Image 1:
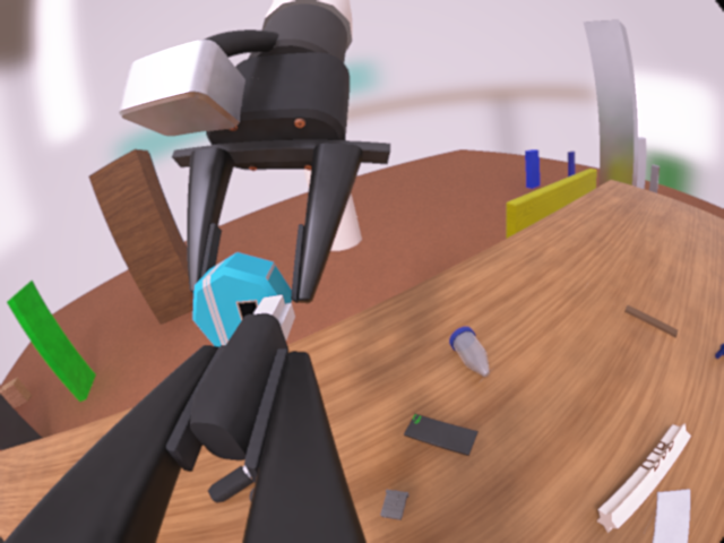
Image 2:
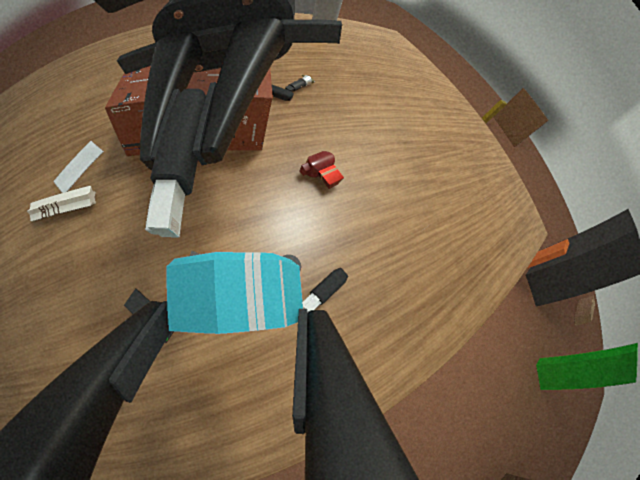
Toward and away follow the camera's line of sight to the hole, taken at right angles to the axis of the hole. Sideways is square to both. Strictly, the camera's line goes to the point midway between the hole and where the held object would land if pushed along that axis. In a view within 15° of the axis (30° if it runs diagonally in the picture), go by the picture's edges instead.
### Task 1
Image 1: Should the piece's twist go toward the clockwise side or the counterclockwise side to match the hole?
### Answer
clockwise
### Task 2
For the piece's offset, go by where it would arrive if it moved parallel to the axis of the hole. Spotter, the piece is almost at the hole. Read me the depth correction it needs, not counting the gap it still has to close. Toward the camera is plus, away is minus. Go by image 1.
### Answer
-12.2 mm
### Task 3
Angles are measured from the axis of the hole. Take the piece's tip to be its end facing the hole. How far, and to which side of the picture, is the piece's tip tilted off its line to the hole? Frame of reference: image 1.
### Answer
5.1° to the right
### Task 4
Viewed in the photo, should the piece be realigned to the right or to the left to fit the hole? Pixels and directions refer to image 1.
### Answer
Left
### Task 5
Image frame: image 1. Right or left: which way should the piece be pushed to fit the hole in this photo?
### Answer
It should be pushed to the left.
